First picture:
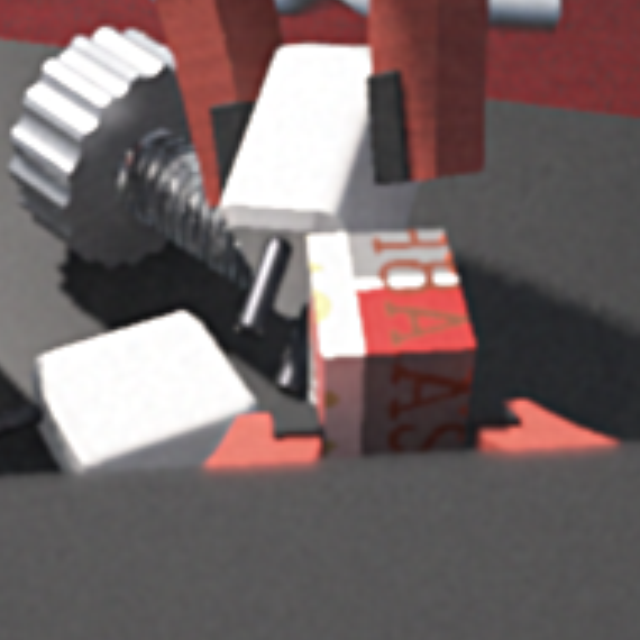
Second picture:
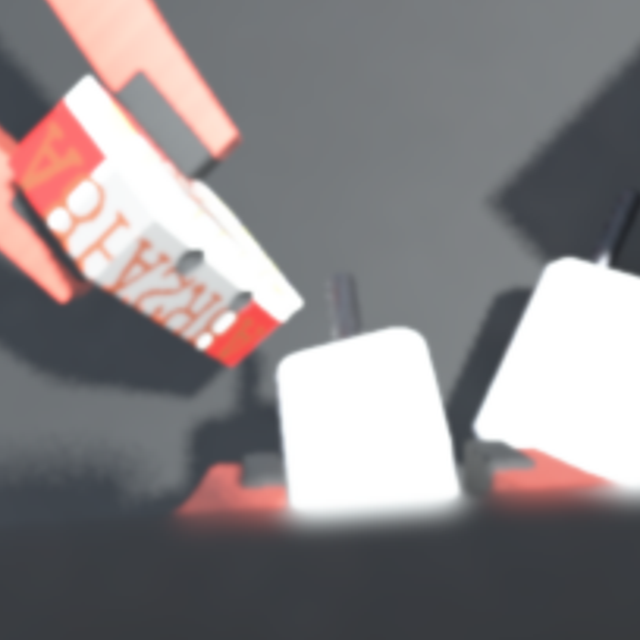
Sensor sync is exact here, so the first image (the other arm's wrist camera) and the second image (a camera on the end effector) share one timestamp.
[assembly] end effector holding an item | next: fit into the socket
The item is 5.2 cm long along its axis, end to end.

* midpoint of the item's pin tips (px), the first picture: [269, 364]
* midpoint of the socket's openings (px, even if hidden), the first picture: [355, 375]
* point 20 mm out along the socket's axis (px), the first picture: [342, 292]
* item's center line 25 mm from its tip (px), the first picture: [313, 233]
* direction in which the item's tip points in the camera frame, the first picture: [-0.29, 0.91, -0.29]
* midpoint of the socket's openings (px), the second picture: [217, 282]
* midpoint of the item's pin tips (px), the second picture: [354, 323]
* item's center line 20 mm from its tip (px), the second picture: [368, 418]
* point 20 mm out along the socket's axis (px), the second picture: [288, 374]
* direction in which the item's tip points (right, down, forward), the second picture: [-0.08, -0.84, 0.54]
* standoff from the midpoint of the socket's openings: 16.2 mm
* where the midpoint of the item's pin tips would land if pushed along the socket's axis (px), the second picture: [297, 253]
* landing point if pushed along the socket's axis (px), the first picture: [273, 433]
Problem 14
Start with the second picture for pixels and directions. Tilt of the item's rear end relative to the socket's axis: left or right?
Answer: left
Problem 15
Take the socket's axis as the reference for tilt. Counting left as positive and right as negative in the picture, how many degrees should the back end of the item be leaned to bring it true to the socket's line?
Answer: -22°
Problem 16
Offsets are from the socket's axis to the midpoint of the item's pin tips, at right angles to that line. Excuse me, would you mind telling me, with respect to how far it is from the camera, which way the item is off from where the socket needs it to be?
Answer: Too far from the camera
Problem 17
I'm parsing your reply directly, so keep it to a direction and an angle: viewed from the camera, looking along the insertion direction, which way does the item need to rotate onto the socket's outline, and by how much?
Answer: counterclockwise 14°
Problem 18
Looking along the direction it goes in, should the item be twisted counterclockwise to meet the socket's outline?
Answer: Yes.
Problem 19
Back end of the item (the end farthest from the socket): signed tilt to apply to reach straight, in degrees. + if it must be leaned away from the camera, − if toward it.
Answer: 24°
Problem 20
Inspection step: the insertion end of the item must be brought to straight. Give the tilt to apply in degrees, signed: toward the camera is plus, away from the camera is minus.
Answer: 24°
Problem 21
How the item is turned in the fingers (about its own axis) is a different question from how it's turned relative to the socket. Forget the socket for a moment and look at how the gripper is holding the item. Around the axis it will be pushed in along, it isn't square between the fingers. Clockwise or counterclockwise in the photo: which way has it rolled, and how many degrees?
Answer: counterclockwise, 15 degrees
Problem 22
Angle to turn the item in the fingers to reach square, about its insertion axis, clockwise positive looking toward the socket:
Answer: +15°
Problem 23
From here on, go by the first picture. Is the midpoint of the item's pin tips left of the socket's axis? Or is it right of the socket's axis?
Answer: left
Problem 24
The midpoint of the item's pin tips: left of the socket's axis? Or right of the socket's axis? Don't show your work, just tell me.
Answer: left
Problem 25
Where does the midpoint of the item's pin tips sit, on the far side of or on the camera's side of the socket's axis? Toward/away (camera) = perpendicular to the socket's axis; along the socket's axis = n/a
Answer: far side
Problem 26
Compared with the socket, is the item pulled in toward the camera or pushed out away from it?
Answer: Pushed out
